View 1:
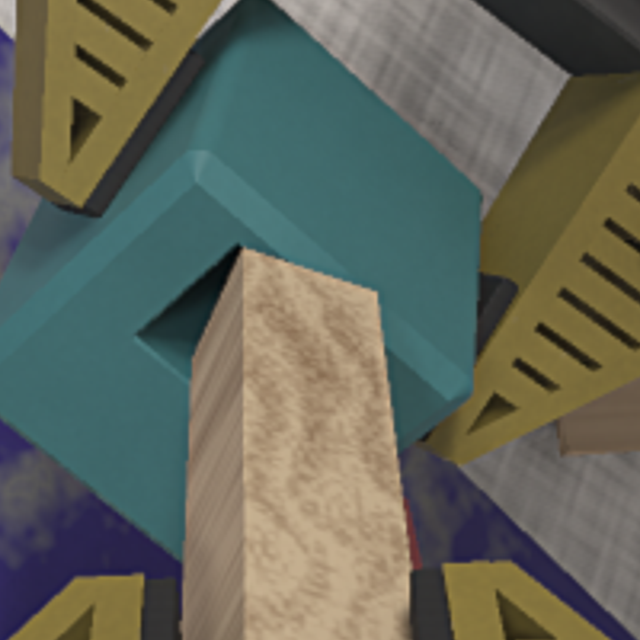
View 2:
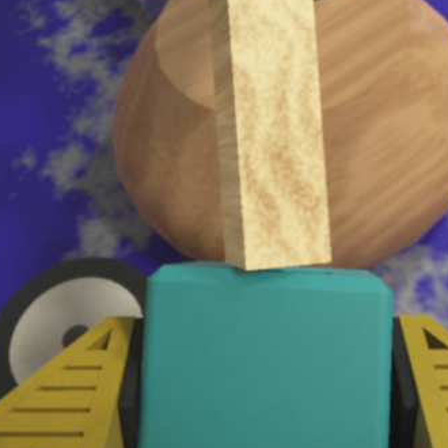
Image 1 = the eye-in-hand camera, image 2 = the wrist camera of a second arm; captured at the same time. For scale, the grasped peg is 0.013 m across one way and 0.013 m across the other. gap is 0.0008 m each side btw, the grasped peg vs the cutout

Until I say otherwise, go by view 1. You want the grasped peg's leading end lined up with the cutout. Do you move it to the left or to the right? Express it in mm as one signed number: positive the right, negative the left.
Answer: -3.3

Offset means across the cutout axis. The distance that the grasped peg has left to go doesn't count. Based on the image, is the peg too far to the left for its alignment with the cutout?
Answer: No

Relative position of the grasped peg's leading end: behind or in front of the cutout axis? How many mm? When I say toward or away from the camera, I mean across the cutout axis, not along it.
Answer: 3.5 mm in front

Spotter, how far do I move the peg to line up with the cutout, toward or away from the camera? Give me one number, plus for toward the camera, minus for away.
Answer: -3.5 mm

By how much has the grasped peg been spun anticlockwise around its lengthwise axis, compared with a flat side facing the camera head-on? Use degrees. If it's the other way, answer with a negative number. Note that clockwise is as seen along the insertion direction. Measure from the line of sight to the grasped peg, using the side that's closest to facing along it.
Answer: -24

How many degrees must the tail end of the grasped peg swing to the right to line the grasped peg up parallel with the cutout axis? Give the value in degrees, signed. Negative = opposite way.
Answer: -8

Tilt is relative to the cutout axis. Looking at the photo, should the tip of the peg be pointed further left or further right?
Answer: It should be pointed further right.

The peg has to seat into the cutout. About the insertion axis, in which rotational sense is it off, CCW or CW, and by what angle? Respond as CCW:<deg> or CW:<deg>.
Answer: CCW:21

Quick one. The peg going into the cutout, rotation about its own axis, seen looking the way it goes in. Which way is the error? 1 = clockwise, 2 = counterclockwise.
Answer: 2

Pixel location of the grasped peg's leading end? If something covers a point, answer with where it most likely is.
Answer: [283, 326]

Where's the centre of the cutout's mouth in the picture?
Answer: [242, 341]

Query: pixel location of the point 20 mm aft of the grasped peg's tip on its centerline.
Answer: [288, 461]

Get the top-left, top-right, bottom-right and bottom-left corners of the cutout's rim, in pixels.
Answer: [134, 337], [237, 246], [352, 345], [248, 431]

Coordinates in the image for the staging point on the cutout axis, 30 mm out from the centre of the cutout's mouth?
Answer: [189, 550]

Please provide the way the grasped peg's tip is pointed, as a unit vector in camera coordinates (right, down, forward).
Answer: [-0.01, -0.49, 0.87]

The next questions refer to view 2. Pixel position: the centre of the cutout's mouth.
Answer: [284, 270]

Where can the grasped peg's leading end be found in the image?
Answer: [276, 262]

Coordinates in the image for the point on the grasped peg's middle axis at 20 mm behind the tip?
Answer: [267, 133]

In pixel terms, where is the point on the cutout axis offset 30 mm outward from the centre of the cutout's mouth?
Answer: [292, 85]

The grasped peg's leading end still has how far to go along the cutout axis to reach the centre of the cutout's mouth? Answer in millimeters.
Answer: 1.3 mm

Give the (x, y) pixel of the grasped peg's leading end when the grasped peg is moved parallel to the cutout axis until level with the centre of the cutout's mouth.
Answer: [276, 270]

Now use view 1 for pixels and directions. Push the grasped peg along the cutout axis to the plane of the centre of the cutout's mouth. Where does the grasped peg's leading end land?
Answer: [285, 319]

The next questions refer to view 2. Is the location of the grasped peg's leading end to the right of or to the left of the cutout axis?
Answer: Left
